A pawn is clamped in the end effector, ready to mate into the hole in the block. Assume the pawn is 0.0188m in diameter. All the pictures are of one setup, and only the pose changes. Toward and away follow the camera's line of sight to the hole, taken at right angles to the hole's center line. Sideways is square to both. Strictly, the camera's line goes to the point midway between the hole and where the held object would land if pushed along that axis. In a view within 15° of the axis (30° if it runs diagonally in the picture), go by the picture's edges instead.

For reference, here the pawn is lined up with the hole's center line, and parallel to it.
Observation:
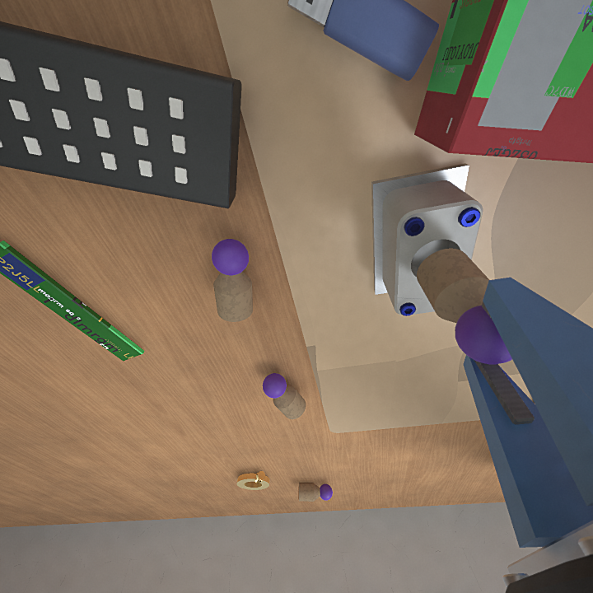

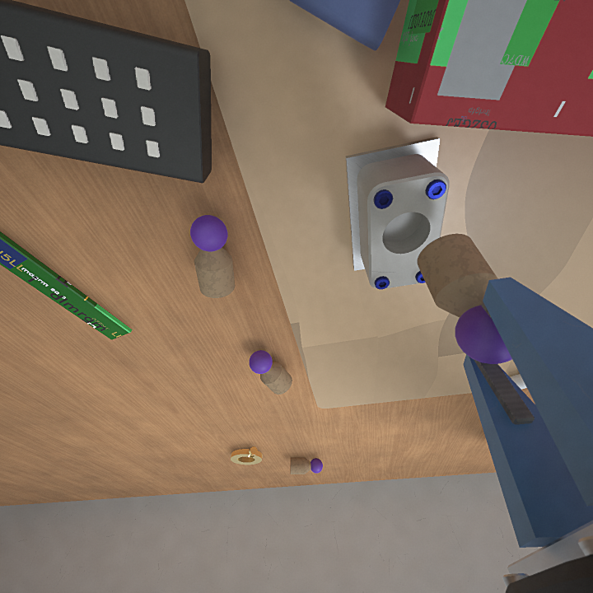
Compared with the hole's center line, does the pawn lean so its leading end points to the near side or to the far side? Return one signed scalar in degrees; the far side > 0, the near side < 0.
-10
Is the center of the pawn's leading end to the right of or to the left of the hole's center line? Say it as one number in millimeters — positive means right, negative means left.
+7.1
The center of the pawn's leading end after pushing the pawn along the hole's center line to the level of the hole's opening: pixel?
(426, 230)

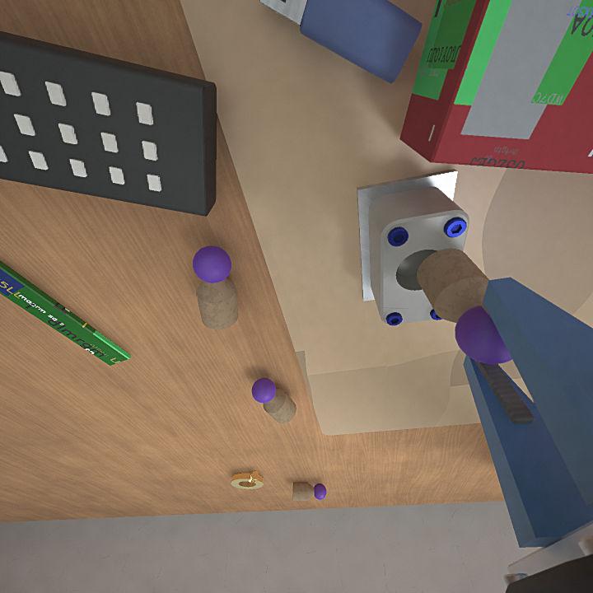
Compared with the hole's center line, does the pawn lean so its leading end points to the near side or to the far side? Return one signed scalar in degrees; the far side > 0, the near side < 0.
+1
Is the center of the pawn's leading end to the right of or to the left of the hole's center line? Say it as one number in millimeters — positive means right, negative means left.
+6.2
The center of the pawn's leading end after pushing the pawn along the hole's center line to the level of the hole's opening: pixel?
(441, 269)

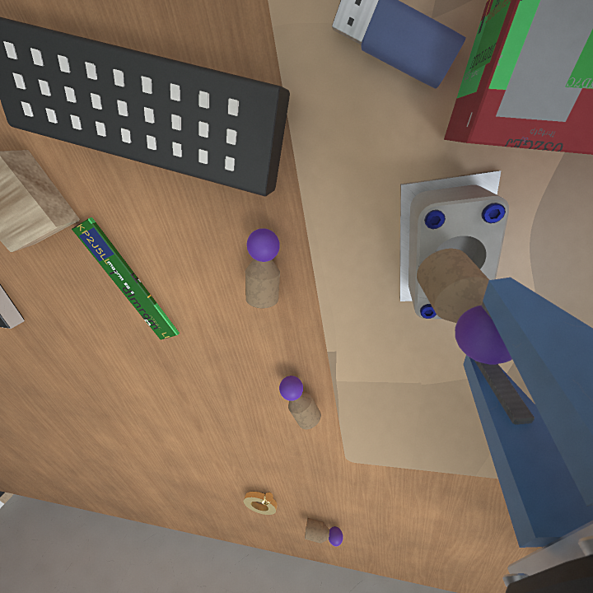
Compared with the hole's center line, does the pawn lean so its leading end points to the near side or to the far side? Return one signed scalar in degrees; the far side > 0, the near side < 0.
-14
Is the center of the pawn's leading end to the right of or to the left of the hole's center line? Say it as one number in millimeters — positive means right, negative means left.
-6.6
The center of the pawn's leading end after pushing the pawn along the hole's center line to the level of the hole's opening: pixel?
(438, 262)

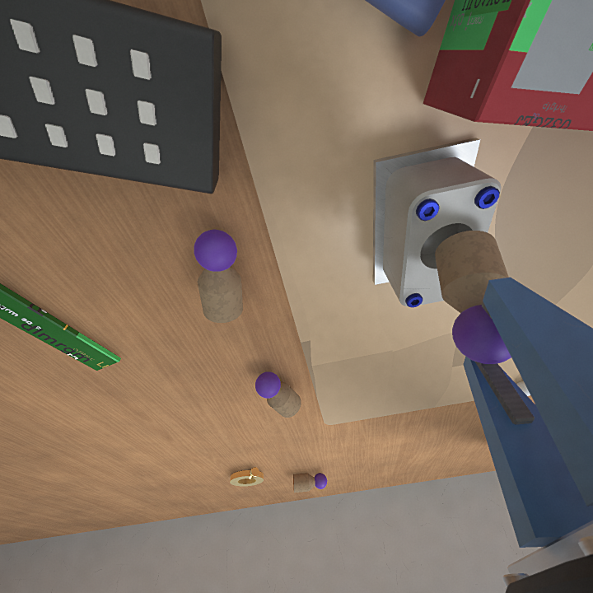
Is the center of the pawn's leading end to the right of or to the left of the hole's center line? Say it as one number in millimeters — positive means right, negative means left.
+3.5
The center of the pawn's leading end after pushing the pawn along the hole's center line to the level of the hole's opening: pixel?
(459, 245)

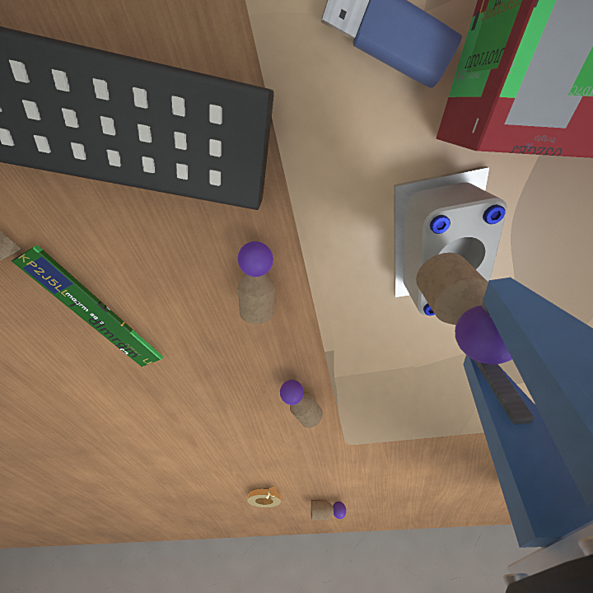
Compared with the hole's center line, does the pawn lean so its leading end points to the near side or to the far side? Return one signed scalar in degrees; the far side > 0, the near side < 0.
0
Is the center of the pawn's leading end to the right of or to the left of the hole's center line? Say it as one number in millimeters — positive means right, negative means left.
-8.6
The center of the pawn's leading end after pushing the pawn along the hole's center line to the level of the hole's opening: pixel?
(432, 263)
